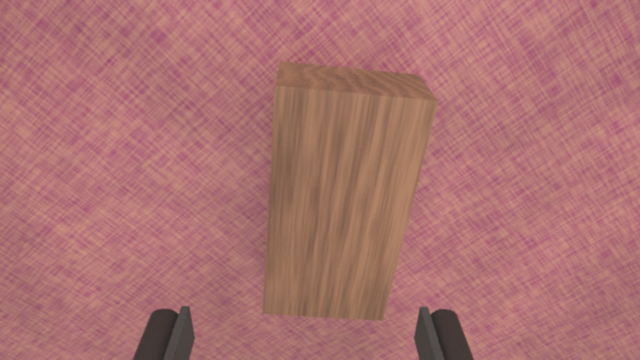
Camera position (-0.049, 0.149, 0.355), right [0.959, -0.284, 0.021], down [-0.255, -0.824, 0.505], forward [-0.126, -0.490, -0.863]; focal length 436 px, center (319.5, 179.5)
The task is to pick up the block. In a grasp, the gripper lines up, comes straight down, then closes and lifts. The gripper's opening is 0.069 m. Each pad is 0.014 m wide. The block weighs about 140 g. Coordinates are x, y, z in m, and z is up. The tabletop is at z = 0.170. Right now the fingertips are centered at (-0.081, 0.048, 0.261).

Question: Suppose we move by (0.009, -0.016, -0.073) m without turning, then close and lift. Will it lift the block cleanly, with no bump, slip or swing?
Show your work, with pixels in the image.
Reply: Open fingertips: (261, 217) and (408, 219)
Their height above the table: 0.018 m
Way in: clear.
The fingers overlap it by 0.015 m from their tips.
Width at the pads: 0.060 m
Once gripped, the pads press on it about 5° from head-on.
Weight: about 140 g
Center of mass: (335, 201), 0.008 m horizontally from the middle of where it's gripped
The pads can hold that.
Answer: Yes

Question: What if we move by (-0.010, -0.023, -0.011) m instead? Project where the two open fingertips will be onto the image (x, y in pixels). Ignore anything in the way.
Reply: (202, 345) and (394, 345)

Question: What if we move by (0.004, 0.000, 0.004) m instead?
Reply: (203, 329) and (433, 329)

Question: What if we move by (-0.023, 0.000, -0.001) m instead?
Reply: (125, 335) and (344, 335)

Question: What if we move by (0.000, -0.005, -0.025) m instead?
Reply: (214, 277) and (404, 277)

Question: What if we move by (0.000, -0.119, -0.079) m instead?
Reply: (308, 350) and (423, 350)
